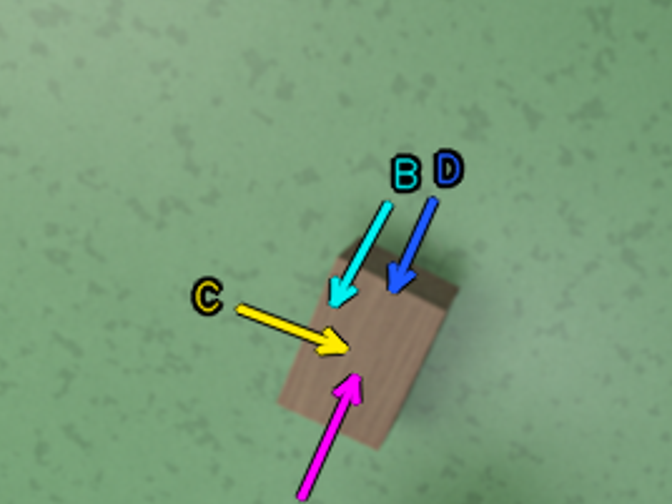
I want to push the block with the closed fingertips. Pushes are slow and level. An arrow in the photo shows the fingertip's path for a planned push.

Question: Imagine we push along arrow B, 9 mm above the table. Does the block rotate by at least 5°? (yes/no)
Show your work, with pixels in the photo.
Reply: The push goes from [387, 205] to [334, 302].
In the photo, it goes mostly down.
The center of mass is at [368, 345].
The push's line passes left of the center of mass.
Pushing down, left of the center of mass, turns it counterclockwise.
Answer: yes
